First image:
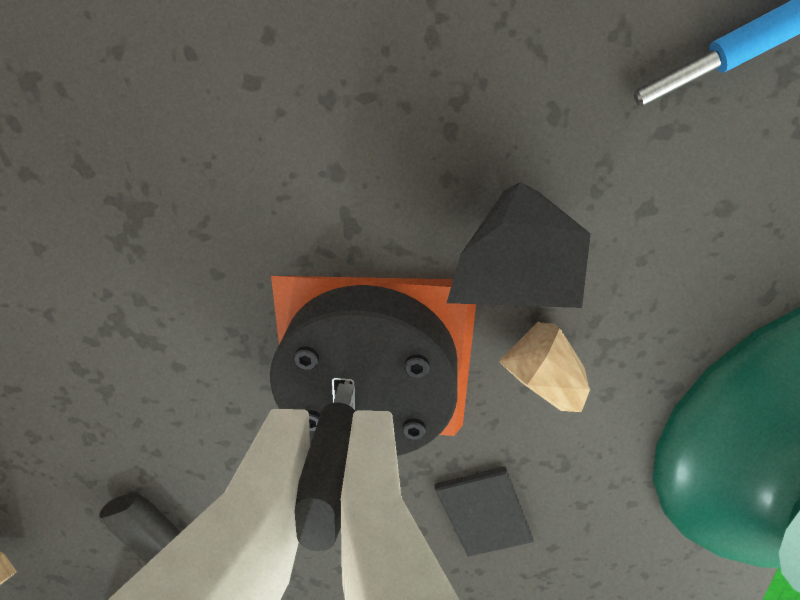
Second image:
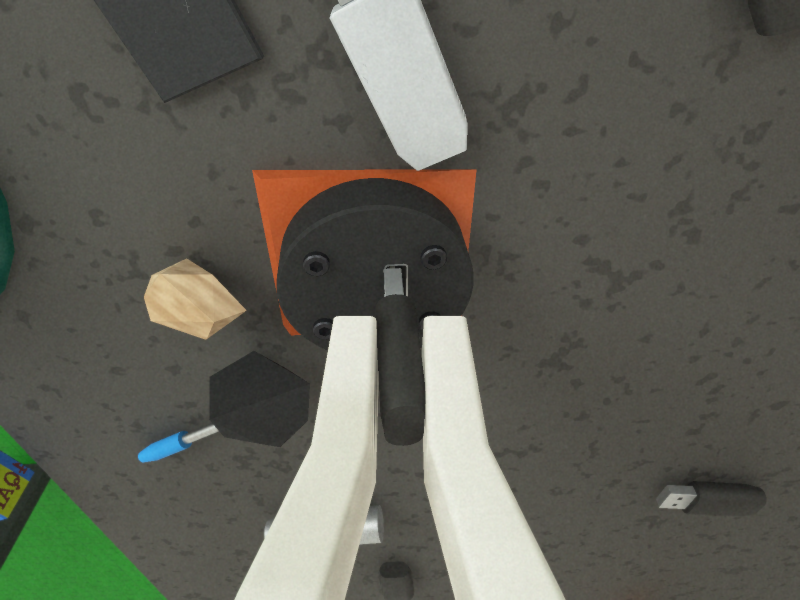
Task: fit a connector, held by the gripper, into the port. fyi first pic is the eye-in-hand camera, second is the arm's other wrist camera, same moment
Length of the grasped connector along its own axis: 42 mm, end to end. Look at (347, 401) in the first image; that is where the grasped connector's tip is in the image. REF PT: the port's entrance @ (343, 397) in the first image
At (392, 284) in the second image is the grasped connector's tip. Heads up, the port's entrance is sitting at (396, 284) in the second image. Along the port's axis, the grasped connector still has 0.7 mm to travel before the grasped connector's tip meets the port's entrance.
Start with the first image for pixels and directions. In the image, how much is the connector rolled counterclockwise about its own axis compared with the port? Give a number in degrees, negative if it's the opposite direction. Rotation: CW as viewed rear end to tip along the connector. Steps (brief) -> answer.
Across its tip, its midline runs from (339, 400) to (355, 401)
Matched to the port, that would run from (339, 400) to (355, 401)
So it's rolled about 0°
Answer: 0
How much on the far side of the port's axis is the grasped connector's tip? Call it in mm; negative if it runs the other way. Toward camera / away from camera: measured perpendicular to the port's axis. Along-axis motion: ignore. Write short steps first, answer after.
The first image: tip at (347, 401), port at (343, 397)
The second image: tip at (392, 284), port at (396, 284)
Let g be the gap along the axis, d the offset away from the first image's camera, and s the offset to the right in the first image
s ≈ 1.2 mm
In the first image it looks 0.7 mm out along the axis: 0.67 g + 0.74 d = 0.7
In the second image it looks -0.1 mm out along the axis: 0.63 g - 0.73 d - 0.25 s = -0.1
Solving: g = 0.7 mm, d = 0.3 mm
Answer: 0.3
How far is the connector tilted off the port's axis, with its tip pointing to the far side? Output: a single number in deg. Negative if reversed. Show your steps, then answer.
If it were straight, the connector would be seen about 43° from end-on
It's seen about 38° from end-on
Its rear end leans 43 - 38 = 5° to the near side, so its tip points to the far side
Answer: 5
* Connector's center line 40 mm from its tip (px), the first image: (317, 516)
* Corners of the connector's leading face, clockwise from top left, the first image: (338, 382), (355, 383), (355, 419), (339, 418)
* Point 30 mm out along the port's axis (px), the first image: (320, 483)
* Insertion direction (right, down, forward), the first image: [0.09, -0.50, 0.86]
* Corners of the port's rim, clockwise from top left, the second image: (386, 266), (406, 265), (406, 302), (387, 303)
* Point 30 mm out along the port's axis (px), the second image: (407, 369)
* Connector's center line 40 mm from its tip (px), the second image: (403, 416)
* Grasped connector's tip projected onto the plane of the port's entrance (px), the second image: (392, 283)
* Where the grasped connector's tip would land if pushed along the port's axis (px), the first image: (347, 399)
